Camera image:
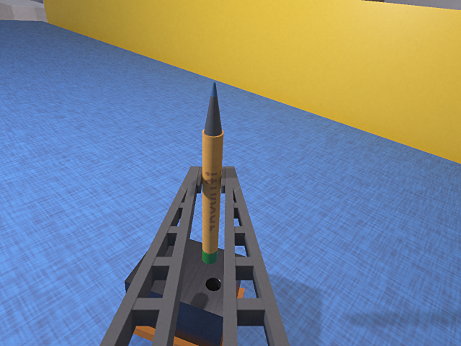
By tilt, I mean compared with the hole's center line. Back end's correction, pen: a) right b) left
a
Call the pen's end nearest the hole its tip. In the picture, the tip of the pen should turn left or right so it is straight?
left
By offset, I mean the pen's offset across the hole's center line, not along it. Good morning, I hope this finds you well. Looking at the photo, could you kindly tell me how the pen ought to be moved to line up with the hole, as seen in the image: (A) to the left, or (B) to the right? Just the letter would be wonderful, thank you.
B
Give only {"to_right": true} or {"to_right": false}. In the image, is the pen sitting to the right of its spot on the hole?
{"to_right": false}
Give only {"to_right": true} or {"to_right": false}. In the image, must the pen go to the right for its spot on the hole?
{"to_right": true}
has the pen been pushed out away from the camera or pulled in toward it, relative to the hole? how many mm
pulled in toward the camera, 2.9 mm
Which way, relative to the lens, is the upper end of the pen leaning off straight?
Toward the lens
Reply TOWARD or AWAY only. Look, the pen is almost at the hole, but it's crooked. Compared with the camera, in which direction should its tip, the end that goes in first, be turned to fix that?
TOWARD
